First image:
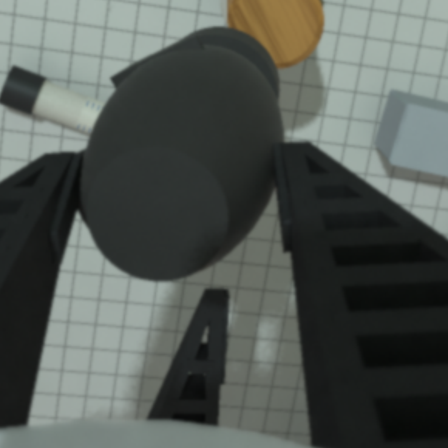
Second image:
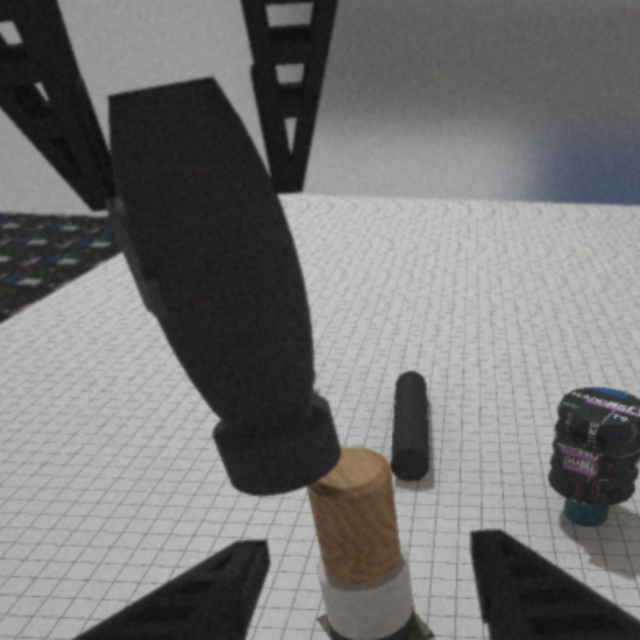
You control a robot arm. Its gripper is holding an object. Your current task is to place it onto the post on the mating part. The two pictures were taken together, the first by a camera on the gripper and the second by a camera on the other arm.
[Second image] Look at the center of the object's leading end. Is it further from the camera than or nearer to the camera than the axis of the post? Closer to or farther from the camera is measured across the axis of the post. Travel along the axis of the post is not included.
Nearer
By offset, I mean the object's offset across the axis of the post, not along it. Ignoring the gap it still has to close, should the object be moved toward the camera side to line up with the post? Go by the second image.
No
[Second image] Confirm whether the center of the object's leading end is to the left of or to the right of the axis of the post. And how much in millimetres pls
Left, 15.8 mm
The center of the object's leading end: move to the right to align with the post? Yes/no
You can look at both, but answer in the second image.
Yes
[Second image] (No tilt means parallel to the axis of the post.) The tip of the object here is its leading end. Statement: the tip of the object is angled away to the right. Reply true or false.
true
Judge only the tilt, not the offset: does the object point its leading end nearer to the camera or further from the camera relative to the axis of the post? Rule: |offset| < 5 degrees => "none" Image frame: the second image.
none
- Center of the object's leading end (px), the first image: (219, 86)
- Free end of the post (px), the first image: (276, 23)
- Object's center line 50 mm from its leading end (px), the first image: (191, 144)
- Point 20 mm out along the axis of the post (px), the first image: (281, 40)
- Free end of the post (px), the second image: (347, 466)
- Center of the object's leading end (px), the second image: (286, 464)
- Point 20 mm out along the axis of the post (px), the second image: (337, 404)
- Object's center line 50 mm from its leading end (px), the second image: (222, 269)
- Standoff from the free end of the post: 11.6 mm
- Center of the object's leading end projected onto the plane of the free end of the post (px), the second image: (294, 499)
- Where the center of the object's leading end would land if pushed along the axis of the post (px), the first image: (220, 74)
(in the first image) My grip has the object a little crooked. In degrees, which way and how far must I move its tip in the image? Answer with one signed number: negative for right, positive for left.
5°
